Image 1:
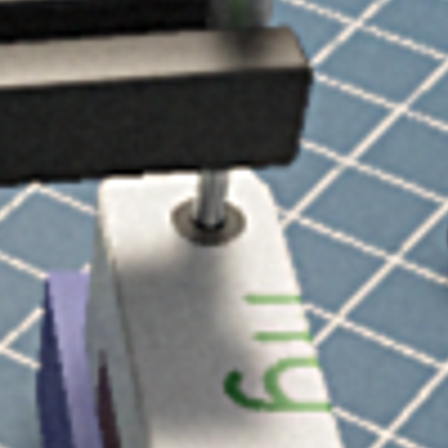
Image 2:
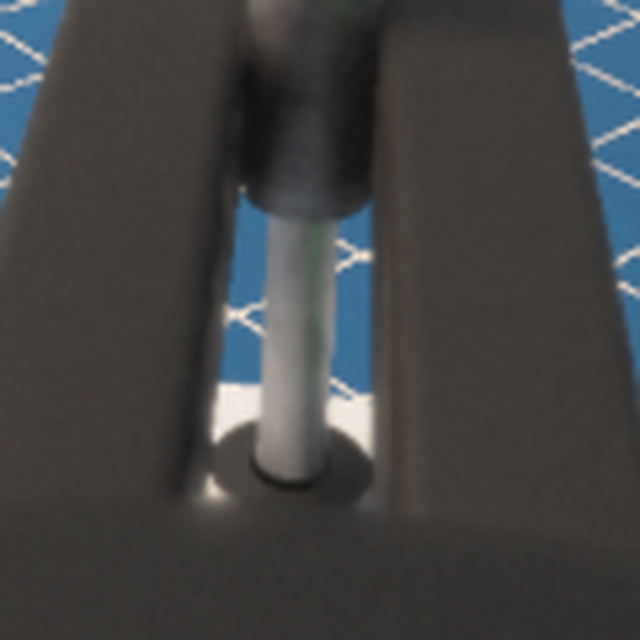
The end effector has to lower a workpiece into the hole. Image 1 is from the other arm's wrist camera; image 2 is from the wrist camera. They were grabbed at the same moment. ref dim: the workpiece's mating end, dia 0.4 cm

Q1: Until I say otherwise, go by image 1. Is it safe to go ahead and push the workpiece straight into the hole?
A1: Yes. It's lined up and straight, so guide it straight in.
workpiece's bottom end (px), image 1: (207,219)
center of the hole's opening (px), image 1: (208,219)
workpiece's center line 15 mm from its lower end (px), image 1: (223,117)
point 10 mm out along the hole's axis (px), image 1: (218,152)
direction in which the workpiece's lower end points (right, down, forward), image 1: [0.00, 0.69, 0.72]
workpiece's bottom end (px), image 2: (290,466)
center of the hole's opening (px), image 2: (290,466)
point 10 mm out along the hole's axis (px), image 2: (297,315)
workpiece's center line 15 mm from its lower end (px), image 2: (303,236)
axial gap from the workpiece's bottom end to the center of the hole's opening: 0.2 mm
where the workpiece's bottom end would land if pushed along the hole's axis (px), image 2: (290,468)
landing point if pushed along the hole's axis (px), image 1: (207,220)
